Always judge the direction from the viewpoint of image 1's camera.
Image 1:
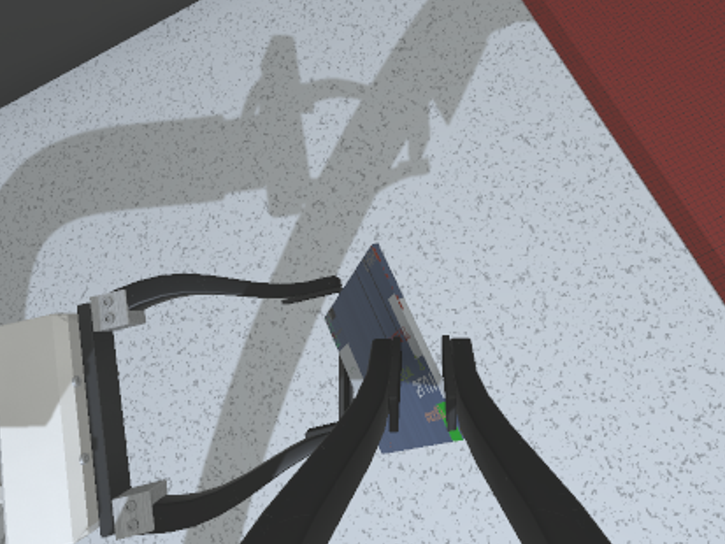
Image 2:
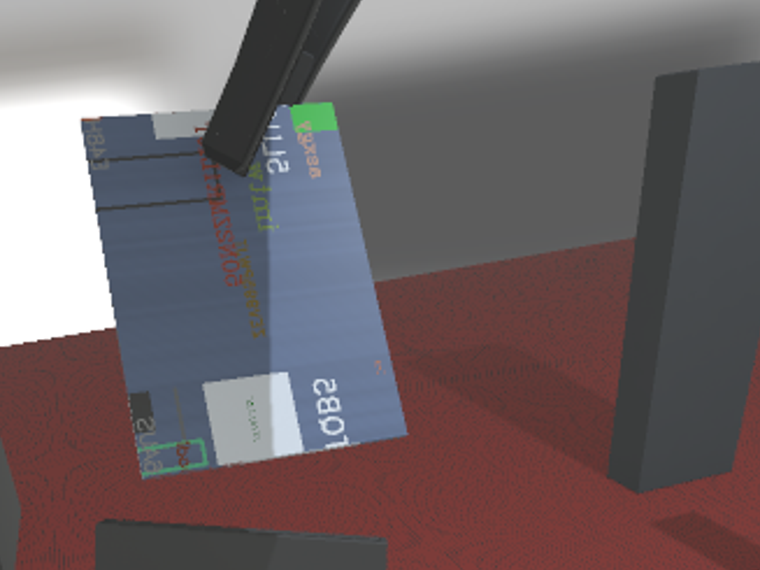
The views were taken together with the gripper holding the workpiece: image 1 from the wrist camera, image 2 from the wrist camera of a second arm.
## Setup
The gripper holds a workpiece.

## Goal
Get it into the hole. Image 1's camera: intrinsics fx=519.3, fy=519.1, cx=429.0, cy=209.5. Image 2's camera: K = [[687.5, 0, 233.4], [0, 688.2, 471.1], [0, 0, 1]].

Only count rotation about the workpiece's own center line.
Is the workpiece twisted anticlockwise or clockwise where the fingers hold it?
anticlockwise
